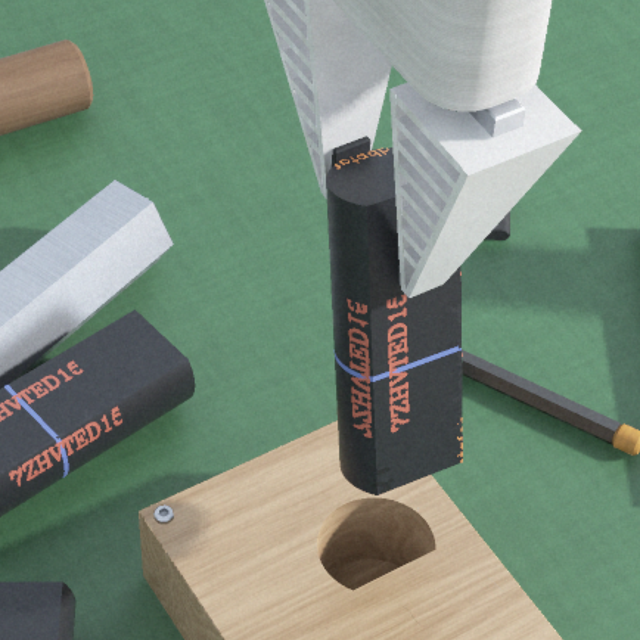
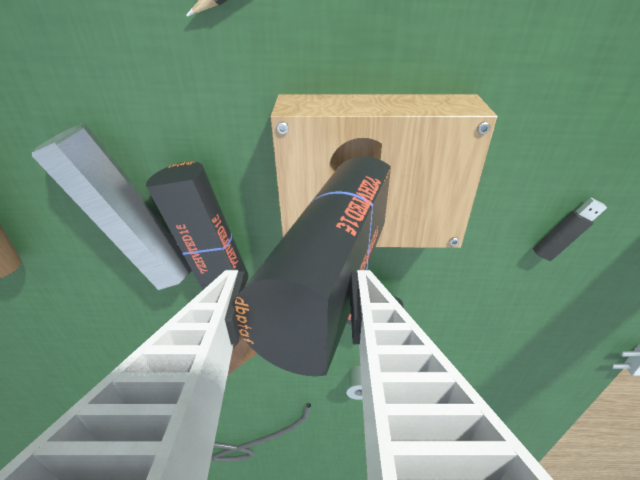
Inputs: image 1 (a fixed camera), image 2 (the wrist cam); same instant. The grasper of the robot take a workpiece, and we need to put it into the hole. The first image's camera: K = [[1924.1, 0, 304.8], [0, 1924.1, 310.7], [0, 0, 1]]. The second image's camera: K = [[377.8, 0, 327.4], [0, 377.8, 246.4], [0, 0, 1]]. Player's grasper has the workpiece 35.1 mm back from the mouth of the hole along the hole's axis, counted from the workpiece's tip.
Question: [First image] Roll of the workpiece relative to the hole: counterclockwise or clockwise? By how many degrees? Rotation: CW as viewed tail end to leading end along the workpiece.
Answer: Clockwise, 0.3°
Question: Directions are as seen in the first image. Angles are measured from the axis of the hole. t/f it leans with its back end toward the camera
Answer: false
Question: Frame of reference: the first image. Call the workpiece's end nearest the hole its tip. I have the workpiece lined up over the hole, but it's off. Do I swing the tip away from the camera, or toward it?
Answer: Away from the camera.
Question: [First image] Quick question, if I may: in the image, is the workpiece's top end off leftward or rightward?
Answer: It is off 5.6° leftward.
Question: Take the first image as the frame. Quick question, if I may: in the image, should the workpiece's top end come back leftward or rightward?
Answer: It should come back 5.6° rightward.
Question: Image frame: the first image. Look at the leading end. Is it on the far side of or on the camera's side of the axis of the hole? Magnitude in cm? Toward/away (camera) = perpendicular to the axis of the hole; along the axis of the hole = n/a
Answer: Far side, 0.36 cm
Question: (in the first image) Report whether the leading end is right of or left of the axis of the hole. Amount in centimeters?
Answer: Right, 0.49 cm
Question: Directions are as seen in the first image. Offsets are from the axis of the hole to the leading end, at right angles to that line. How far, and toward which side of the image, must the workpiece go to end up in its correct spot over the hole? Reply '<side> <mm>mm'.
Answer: left 4.9mm
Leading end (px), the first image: (401, 461)
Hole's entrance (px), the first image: (376, 545)
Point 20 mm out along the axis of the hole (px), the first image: (379, 503)
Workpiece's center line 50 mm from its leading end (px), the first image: (396, 304)
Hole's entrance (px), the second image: (361, 168)
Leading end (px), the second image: (366, 193)
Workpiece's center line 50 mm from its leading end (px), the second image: (333, 254)
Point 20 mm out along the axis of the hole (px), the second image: (363, 188)
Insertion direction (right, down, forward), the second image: [0.02, -0.63, 0.78]
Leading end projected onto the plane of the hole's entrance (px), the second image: (361, 158)
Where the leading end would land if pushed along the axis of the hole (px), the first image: (394, 536)
